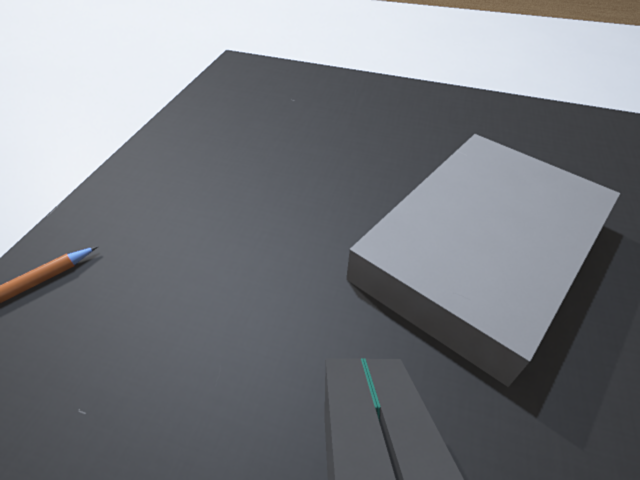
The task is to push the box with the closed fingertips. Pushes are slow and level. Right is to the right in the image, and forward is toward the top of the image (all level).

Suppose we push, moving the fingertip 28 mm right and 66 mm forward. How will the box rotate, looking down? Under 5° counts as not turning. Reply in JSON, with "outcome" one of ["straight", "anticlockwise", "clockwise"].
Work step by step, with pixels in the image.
The push goes from (362, 388) to (409, 257).
In the image, it goes mostly up.
The center of mass is at (488, 234).
The push's line passes left of the center of mass.
Pushing up, left of the center of mass, turns it clockwise.
Answer: {"outcome": "clockwise"}
